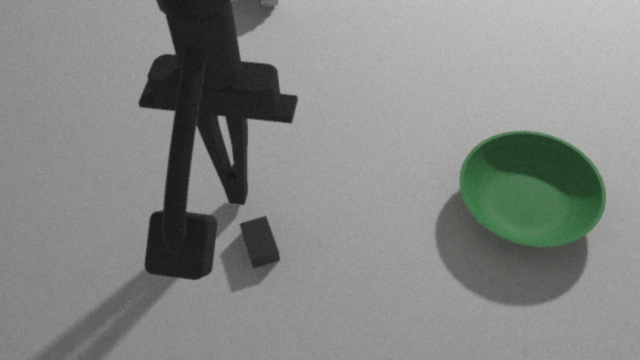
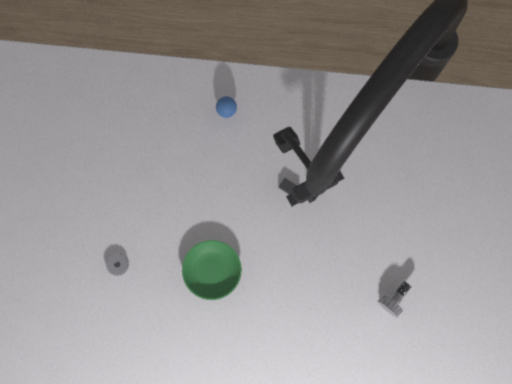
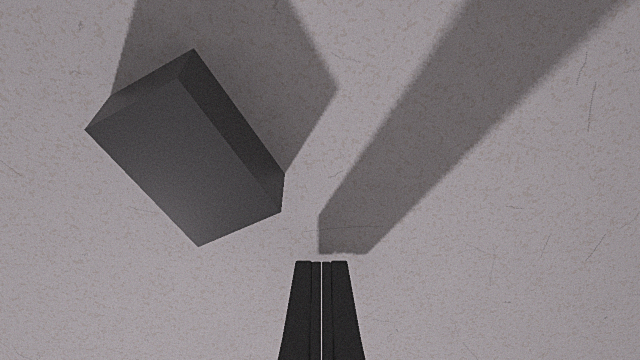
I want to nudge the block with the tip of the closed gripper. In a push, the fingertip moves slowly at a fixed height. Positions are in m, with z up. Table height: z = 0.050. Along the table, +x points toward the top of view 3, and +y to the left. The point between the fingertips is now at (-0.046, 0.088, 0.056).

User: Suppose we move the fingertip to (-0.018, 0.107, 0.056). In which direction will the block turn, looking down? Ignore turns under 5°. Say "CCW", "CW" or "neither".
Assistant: neither

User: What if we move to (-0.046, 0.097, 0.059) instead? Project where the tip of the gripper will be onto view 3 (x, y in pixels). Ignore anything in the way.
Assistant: (289, 285)
